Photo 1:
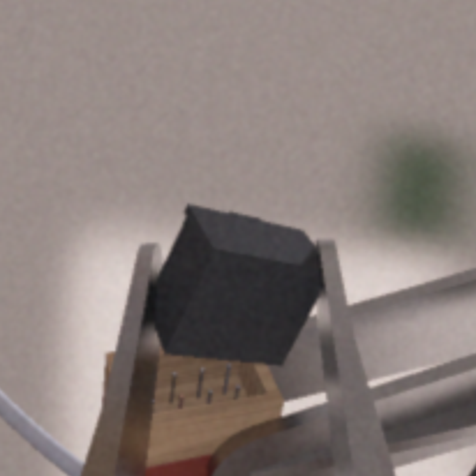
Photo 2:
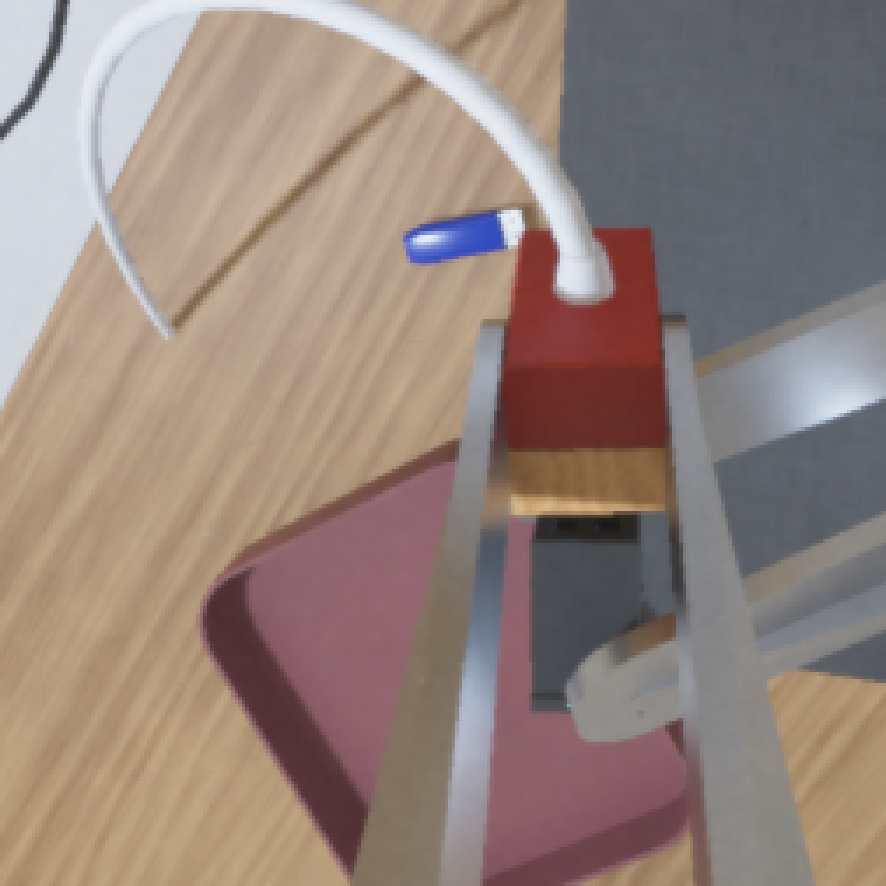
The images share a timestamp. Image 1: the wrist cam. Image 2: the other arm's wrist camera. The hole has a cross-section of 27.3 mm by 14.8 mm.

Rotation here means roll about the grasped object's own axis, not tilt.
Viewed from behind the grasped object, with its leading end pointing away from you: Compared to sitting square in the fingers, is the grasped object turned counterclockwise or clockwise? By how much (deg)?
Counterclockwise, 25°
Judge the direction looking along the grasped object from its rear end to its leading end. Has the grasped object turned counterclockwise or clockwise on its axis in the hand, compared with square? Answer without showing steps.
Counterclockwise
